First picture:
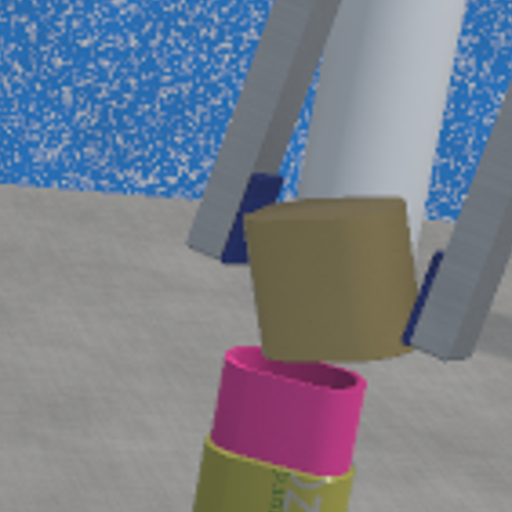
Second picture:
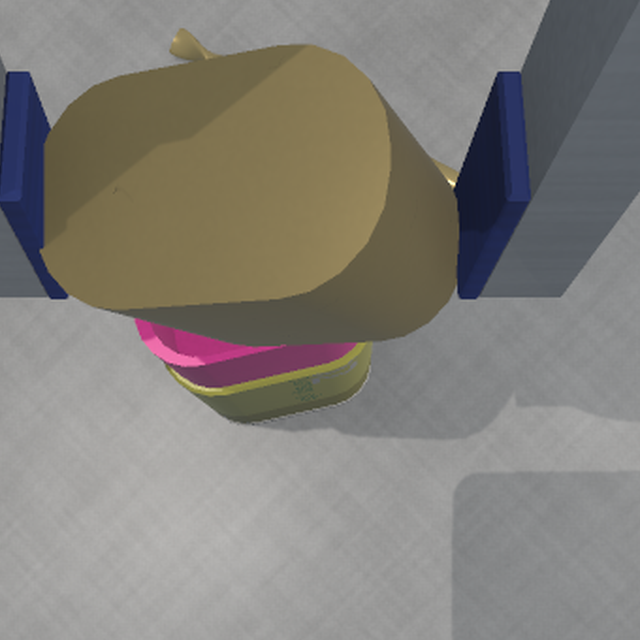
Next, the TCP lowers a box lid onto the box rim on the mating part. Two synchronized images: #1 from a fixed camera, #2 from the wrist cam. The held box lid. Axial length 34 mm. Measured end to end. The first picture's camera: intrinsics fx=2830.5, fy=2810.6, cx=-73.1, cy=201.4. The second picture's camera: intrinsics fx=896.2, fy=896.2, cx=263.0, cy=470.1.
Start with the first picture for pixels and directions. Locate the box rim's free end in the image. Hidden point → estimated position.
(295, 368)

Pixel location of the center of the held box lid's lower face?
(343, 348)

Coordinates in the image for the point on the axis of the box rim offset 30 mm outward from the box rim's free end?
(317, 249)

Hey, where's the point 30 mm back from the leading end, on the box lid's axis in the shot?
(325, 224)

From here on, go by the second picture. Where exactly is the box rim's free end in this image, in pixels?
(248, 288)

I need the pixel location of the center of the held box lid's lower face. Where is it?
(317, 254)

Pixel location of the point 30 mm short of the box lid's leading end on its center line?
(213, 193)

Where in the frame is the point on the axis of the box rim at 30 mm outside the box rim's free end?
(215, 218)

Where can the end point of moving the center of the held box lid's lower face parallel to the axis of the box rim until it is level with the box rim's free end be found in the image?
(319, 270)

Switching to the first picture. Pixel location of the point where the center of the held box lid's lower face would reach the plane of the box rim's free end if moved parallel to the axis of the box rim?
(337, 379)

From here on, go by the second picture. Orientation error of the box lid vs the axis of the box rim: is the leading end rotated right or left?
Right

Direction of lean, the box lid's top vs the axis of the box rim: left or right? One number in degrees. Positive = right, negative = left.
-18.3

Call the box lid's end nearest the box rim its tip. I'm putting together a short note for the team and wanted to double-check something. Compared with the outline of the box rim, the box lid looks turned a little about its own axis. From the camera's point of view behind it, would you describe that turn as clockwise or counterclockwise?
Clockwise

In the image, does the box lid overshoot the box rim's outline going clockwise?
Yes.
